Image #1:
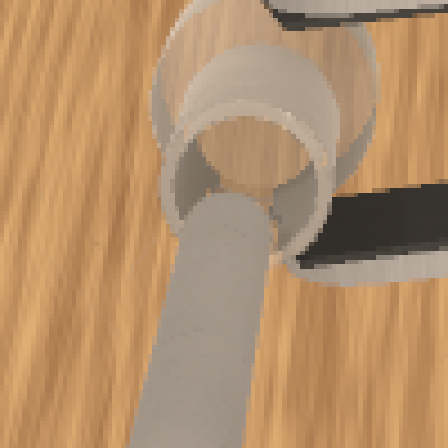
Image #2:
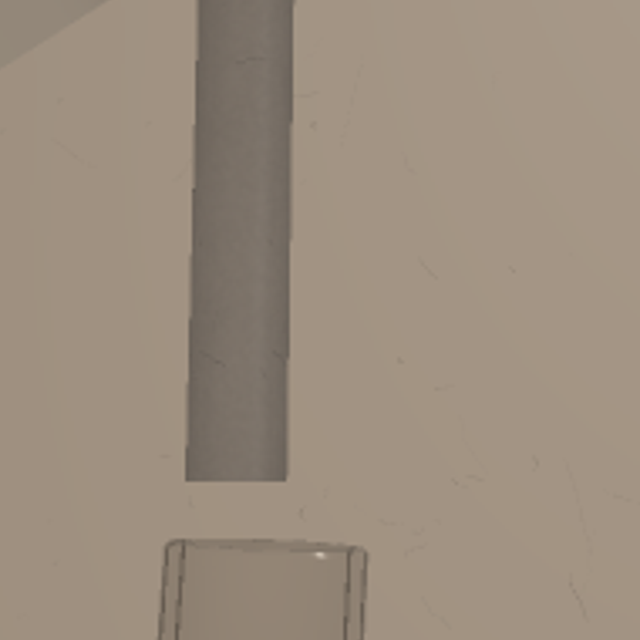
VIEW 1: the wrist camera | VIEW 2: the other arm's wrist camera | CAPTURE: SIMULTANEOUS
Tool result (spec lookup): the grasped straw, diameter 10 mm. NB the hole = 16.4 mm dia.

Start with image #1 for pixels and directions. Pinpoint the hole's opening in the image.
(245, 188)
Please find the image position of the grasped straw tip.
(227, 235)
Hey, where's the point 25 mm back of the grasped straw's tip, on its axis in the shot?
(211, 318)
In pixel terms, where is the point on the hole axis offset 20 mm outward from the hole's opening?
(234, 240)
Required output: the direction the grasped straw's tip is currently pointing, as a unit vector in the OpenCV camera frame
[0.00, -0.10, 0.99]
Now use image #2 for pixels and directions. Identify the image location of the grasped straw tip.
(236, 481)
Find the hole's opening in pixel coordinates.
(266, 544)
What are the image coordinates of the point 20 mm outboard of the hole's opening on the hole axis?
(279, 335)
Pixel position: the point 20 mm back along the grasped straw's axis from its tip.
(240, 276)
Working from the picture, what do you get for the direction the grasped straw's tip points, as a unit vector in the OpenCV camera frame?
[0.00, 0.97, -0.23]
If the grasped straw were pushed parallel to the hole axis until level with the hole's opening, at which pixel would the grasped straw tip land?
(232, 542)
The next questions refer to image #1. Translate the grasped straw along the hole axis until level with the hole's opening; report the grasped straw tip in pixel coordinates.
(230, 220)
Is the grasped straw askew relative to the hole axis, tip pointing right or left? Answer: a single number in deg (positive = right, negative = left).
-1
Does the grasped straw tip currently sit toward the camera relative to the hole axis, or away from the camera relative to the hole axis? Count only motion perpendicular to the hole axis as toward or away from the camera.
Away
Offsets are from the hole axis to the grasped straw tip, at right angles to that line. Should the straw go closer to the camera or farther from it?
Closer
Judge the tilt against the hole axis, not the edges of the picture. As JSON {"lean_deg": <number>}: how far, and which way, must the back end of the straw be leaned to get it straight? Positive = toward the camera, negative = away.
{"lean_deg": 3}
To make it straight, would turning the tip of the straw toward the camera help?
No
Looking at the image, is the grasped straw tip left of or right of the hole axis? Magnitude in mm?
0.8 mm left
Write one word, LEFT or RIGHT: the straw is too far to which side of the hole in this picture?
LEFT
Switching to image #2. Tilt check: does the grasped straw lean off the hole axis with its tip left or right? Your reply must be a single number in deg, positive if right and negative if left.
3
